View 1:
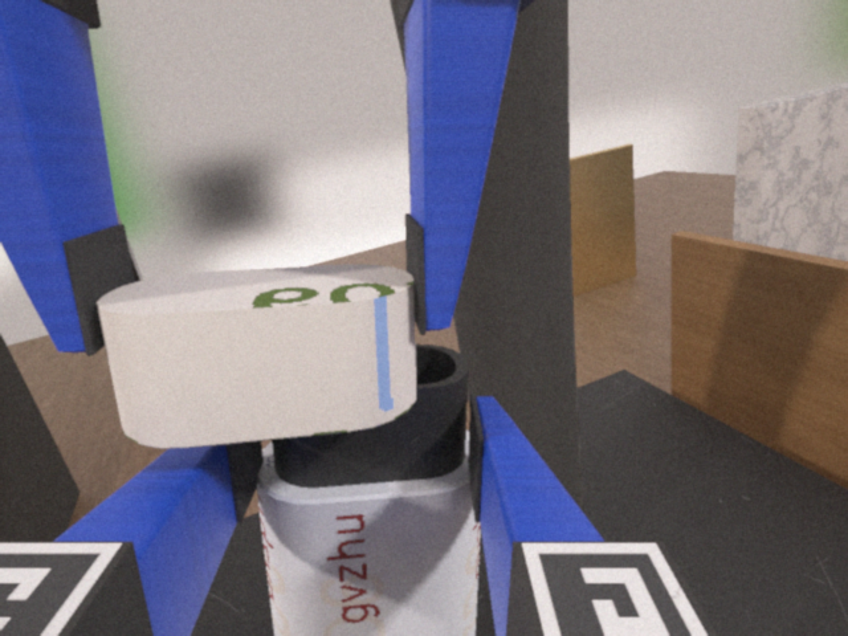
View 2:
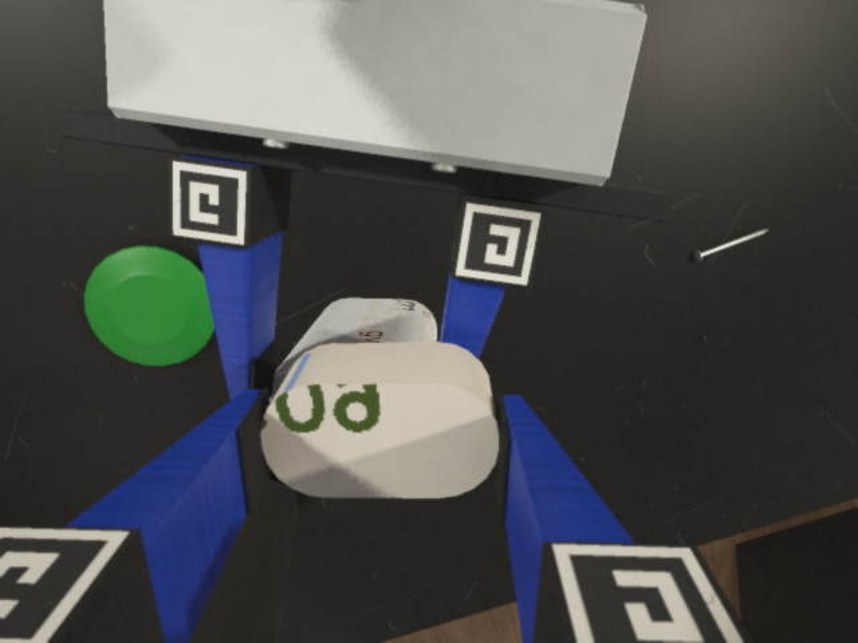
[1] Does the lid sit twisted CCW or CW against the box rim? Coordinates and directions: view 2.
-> It sits twisted 2° CCW.
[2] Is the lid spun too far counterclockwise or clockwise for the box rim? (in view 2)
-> Counterclockwise
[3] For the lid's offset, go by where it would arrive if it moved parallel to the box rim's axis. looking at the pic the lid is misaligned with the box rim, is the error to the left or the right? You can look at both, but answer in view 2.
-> to the right
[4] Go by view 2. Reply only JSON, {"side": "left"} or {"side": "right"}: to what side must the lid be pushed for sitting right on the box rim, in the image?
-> {"side": "left"}
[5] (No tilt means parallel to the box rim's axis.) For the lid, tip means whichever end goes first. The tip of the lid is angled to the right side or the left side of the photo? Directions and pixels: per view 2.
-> It is angled to the left side.
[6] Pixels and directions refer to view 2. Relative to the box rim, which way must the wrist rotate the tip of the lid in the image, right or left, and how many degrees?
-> Right, 2 degrees
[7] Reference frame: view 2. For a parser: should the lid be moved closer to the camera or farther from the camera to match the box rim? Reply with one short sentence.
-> It should be moved farther from the camera.
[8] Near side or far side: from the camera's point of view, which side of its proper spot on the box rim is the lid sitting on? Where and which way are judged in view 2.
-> Near side
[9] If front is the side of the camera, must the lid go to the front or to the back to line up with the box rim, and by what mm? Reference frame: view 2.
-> To the back, 21.9 mm.
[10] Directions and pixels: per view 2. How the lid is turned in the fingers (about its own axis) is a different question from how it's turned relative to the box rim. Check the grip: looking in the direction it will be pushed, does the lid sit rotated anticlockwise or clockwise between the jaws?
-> It sits rotated anticlockwise between the jaws.
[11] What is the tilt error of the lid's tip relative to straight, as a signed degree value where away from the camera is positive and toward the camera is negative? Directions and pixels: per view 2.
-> -3°
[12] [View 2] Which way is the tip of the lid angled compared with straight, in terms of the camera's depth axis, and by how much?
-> Toward the camera, 3°
